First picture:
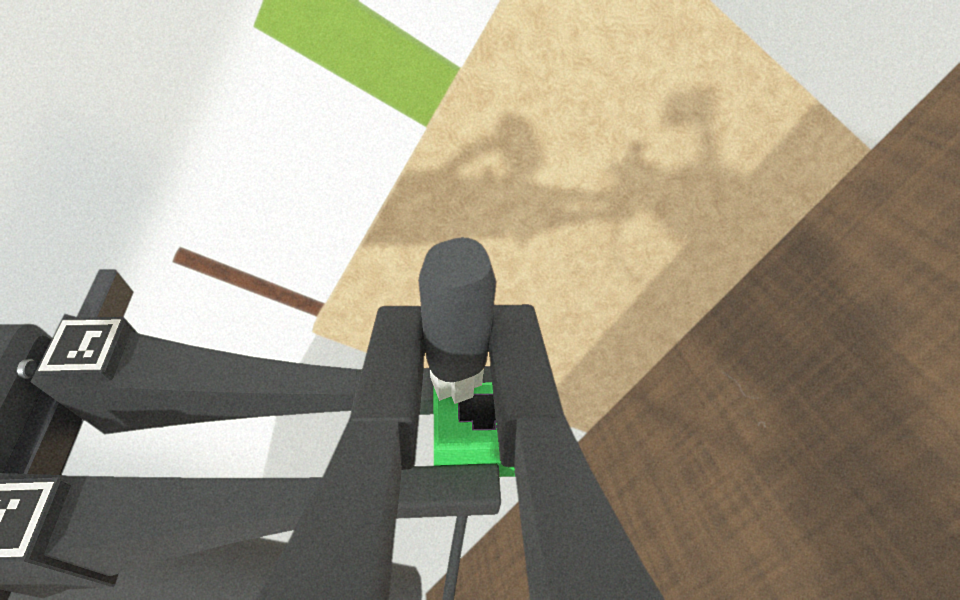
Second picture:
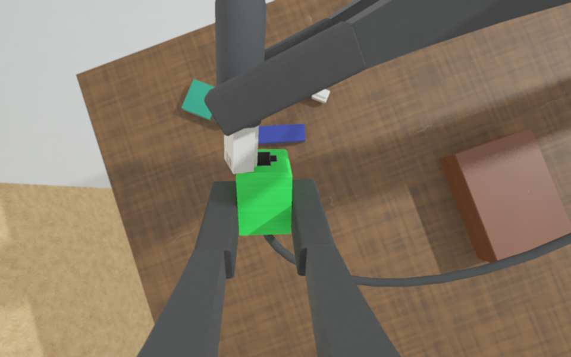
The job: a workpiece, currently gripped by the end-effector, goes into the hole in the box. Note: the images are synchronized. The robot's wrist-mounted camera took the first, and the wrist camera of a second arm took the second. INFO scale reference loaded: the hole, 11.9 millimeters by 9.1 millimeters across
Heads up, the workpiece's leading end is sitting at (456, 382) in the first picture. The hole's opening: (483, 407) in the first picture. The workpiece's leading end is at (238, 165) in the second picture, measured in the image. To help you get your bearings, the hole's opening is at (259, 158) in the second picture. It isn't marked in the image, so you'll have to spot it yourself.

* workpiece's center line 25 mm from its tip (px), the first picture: (456, 335)
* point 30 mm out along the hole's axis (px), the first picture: (493, 346)
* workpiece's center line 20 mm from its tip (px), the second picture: (239, 105)
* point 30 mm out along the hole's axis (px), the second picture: (257, 68)
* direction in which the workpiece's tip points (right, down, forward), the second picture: [-0.08, 0.88, 0.46]
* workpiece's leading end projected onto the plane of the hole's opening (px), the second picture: (238, 166)
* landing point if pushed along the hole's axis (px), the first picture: (456, 382)

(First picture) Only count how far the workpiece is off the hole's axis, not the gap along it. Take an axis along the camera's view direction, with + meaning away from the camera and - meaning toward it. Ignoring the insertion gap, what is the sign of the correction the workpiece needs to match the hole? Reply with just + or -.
-

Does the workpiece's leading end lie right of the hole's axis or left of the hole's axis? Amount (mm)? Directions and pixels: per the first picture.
8 mm left

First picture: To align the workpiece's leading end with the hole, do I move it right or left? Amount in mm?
8 mm right

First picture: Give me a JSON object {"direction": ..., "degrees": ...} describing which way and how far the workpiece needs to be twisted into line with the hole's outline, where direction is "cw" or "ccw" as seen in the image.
{"direction": "cw", "degrees": 19}

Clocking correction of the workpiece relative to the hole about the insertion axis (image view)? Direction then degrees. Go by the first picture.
CW 19 deg

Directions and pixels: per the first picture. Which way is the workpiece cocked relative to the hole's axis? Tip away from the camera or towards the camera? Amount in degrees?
4° away

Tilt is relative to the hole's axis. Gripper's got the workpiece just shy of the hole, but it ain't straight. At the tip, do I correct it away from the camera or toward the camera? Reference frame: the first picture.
Toward

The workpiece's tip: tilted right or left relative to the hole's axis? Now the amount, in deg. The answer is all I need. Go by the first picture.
1° right

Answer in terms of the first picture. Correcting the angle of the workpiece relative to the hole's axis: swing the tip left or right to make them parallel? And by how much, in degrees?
1° left
